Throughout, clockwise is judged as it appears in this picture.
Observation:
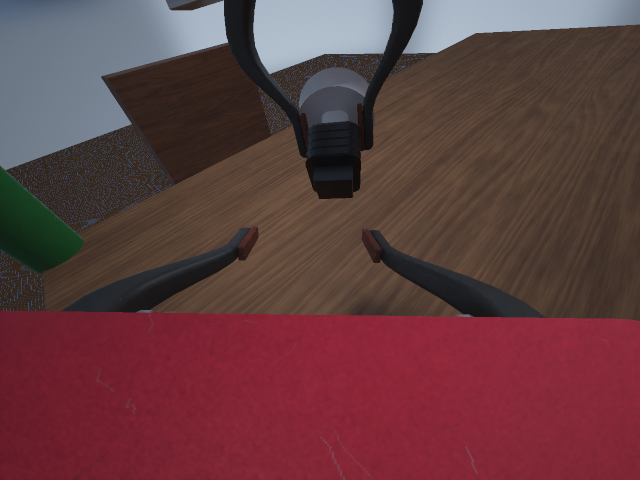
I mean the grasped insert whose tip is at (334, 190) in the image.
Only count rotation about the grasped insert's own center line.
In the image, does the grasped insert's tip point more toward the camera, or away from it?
Toward

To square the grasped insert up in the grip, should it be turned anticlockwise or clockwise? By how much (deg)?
Anticlockwise, 5°
